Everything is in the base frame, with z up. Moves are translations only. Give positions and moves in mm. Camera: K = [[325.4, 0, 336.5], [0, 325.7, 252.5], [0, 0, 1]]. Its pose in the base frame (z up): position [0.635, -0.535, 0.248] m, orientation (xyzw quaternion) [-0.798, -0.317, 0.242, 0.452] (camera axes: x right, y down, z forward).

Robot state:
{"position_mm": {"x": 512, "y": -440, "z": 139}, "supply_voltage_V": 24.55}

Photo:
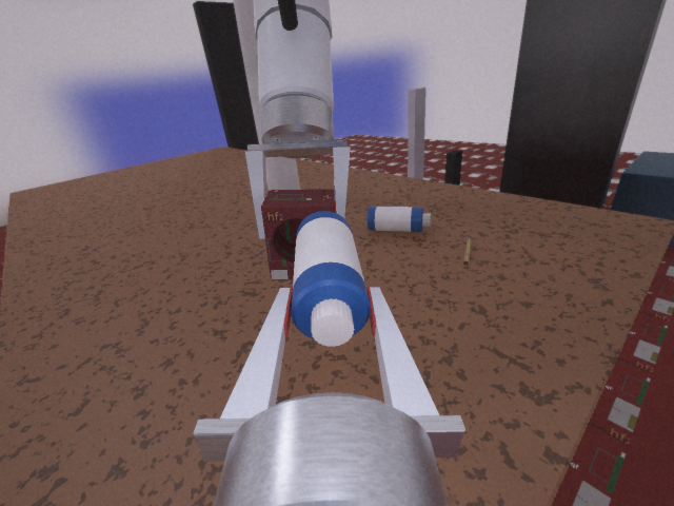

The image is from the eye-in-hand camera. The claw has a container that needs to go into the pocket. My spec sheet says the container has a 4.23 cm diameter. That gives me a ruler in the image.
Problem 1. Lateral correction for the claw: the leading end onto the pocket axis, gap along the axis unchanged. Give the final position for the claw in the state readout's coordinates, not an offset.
{"x": 494, "y": -459, "z": 119}
